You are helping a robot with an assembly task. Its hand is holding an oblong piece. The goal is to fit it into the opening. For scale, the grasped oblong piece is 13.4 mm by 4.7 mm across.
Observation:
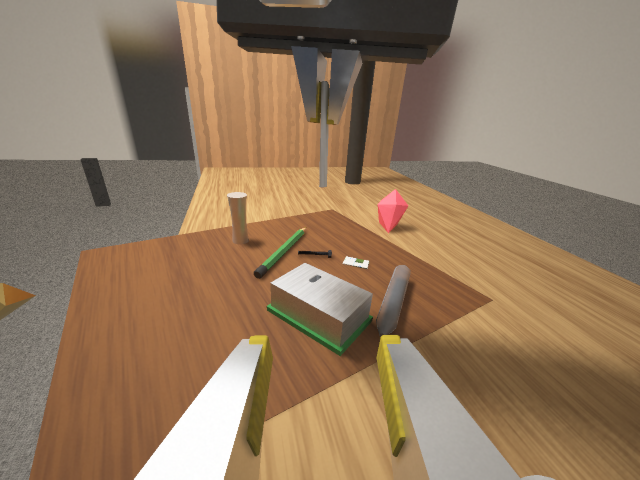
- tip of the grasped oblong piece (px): (323, 186)
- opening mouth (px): (315, 278)
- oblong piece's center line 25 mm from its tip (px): (323, 154)
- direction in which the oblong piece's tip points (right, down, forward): [-0.02, 0.96, 0.26]
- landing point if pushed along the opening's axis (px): (317, 276)
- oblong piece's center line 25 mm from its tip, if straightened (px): (325, 154)
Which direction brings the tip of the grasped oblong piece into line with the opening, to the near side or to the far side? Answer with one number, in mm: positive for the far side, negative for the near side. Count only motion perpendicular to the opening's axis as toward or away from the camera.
-3
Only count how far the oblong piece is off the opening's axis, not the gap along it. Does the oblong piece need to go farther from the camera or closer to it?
Closer to the camera, by 3 mm.
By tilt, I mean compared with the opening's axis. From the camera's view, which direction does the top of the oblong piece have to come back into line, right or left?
Right
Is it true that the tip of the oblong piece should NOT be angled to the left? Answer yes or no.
no
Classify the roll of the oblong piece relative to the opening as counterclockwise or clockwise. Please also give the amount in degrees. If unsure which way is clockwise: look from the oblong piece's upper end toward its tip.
Hard to tell from this view: probably between 12° counterclockwise and 40° counterclockwise. A closer look or another angle would help.
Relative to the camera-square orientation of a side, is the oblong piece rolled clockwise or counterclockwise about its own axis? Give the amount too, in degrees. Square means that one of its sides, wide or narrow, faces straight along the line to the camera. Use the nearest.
Can't tell exactly from this view: probably between 24° clockwise and 5° counterclockwise. I'd look again from closer, or from another side.
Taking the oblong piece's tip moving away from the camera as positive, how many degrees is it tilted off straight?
-13°
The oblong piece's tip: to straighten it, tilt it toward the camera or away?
Away, by 13°.
